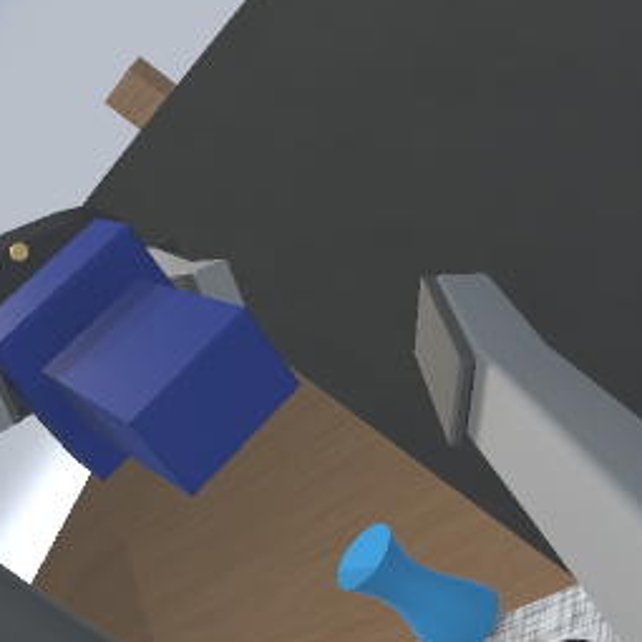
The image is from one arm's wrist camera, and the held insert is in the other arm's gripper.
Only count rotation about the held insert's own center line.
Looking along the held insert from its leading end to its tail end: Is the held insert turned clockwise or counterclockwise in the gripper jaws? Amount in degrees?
19 degrees counterclockwise

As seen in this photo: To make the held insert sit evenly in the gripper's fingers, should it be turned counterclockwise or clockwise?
clockwise
